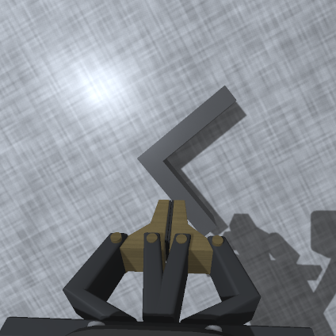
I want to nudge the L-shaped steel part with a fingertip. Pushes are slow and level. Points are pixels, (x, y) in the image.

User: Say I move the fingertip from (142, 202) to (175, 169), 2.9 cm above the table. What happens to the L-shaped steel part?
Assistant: It slides along with almost no turn.
